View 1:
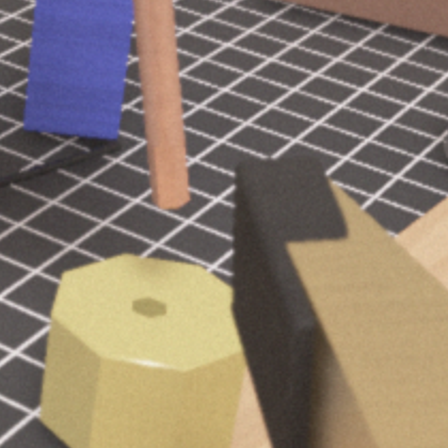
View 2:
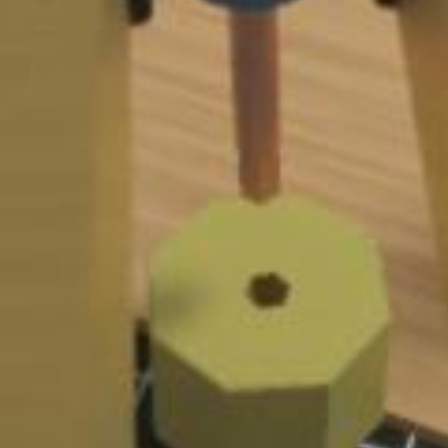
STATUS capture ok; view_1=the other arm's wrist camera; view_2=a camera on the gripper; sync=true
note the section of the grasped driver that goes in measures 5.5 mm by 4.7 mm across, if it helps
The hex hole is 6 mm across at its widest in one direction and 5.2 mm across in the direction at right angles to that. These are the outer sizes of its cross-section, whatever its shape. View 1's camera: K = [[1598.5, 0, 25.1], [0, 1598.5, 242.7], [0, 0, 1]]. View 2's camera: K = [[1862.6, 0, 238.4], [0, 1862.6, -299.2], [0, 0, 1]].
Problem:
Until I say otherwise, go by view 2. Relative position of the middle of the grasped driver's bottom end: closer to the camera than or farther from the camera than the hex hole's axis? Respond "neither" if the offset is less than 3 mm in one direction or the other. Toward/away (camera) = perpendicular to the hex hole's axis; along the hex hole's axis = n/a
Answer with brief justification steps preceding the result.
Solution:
View 2: leading end at (259, 186), hex hole at (267, 290)
View 1: leading end at (171, 202), hex hole at (149, 307)
Let g be the gap along the axis, d the offset away from view 2's camera, and s the offset to the right in view 2
s ≈ -1.1 mm
In view 2 it looks 12.0 mm out along the axis: 0.64 g + 0.77 d = 12.0
In view 1 it looks 15.7 mm out along the axis: 0.85 g - 0.06 d - 0.53 s = 15.7
Solving: g = 17.8 mm, d = 0.8 mm
=> neither

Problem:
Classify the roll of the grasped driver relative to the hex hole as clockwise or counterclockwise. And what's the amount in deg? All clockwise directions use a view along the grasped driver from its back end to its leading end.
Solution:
21 degrees counterclockwise

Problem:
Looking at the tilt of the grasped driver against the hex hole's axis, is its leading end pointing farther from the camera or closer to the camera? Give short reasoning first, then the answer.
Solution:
If it were straight, the grasped driver would be seen about 43° from end-on
It's seen about 30° from end-on
Its back end leans 43 - 30 = 13° closer to the camera, so its leading end points farther from the camera
=> farther

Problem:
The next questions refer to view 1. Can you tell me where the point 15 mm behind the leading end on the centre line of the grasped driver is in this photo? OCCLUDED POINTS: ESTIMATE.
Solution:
(162, 107)

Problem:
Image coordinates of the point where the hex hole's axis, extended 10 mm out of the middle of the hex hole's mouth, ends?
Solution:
(157, 251)

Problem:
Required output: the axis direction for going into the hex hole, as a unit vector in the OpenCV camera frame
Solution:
[-0.09, 0.86, 0.51]

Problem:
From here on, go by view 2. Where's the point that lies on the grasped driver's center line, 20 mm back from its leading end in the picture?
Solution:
(256, 95)

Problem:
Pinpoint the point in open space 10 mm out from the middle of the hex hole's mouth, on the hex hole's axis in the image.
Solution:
(268, 236)

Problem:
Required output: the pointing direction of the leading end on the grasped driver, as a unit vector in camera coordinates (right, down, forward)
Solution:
[0.03, 0.70, 0.72]

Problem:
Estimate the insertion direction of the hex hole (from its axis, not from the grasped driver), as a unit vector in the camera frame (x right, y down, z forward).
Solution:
[0.00, 0.84, 0.54]

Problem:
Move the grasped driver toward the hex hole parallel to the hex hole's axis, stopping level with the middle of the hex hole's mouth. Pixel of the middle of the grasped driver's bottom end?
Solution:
(259, 285)

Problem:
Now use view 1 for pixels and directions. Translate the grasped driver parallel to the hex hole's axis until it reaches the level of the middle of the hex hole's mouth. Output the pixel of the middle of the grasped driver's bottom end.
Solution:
(155, 305)
